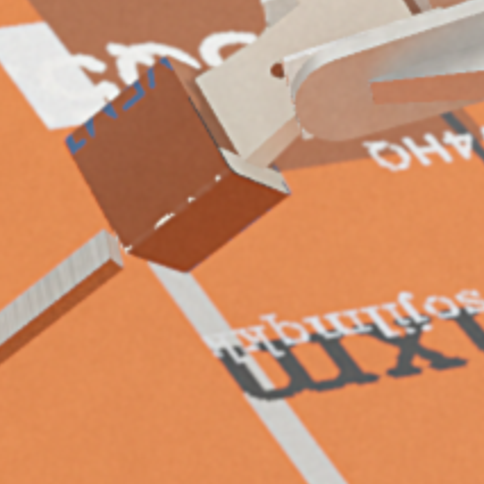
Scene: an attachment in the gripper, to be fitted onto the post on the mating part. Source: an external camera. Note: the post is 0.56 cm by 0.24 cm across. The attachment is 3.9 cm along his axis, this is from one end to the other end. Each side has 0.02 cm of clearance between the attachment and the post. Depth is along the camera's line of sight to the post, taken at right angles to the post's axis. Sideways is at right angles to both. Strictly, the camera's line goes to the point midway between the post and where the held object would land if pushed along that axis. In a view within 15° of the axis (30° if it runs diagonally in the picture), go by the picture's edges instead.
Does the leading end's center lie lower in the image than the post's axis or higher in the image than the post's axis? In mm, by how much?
3.0 mm higher
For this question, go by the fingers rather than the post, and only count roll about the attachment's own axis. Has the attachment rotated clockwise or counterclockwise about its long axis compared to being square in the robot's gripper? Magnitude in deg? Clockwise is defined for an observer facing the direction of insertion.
28° counterclockwise
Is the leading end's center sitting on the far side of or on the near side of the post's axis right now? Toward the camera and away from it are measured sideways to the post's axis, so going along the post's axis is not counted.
Near side
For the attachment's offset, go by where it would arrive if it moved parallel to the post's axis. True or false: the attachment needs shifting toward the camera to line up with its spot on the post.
False
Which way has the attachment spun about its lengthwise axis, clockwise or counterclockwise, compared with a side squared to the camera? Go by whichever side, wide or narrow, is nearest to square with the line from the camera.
Clockwise
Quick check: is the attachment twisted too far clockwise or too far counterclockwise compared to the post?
counterclockwise
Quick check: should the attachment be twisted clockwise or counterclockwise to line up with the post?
clockwise
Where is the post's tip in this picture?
[114, 248]
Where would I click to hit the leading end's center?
[124, 207]
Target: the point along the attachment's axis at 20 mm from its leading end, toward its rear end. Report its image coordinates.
[260, 99]
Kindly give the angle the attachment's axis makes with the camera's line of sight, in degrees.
72
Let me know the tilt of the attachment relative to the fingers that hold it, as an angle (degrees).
27
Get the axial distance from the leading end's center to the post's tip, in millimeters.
4.9
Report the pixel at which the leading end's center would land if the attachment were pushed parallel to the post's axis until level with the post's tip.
[92, 232]
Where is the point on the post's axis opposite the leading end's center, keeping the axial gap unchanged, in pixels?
[145, 223]
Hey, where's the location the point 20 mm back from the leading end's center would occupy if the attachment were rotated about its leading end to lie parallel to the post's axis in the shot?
[260, 99]
